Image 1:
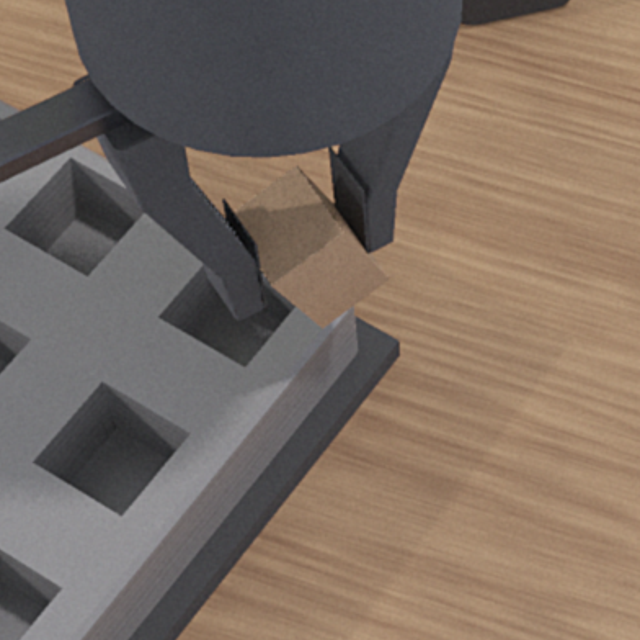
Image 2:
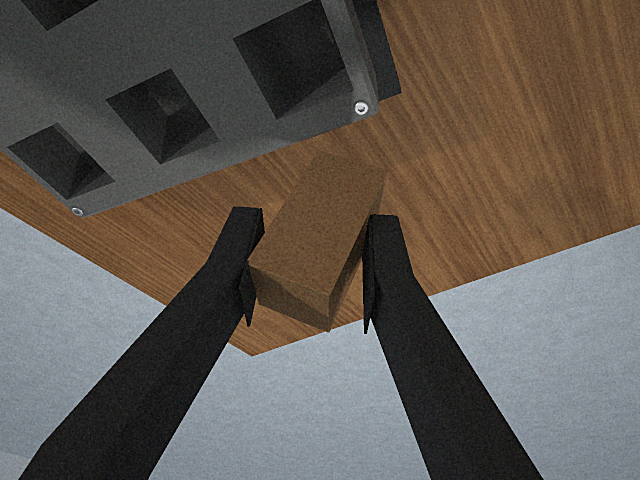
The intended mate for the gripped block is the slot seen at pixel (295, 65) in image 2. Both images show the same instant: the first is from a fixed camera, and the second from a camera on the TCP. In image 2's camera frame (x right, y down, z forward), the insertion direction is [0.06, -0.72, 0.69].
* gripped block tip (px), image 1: (334, 272)
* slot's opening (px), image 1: (233, 304)
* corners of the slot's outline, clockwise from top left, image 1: (222, 242), (309, 290), (245, 367), (157, 317)
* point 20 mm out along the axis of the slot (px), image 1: (225, 261)
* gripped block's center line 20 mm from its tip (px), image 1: (311, 250)
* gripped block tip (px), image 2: (351, 185)
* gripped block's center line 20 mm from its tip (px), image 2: (325, 233)
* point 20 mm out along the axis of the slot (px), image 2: (288, 94)
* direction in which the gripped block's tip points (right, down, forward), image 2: [0.40, -0.75, 0.53]
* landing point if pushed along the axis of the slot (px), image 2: (351, 135)
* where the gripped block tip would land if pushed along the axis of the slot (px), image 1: (341, 333)
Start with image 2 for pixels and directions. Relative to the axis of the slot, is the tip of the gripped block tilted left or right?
right
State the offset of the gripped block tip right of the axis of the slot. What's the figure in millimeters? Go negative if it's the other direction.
+21.0
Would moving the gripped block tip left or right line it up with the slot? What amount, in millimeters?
left, 21.0 mm
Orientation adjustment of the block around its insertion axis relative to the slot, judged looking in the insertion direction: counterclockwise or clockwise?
counterclockwise
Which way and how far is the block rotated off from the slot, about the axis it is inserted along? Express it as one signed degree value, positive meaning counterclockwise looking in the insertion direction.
-25°
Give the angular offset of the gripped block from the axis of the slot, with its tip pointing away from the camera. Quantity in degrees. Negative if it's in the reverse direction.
-10
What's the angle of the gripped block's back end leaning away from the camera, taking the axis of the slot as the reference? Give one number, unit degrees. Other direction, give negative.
+10
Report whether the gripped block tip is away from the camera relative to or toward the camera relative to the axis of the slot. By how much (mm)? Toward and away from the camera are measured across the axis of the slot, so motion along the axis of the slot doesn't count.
away, 22.0 mm
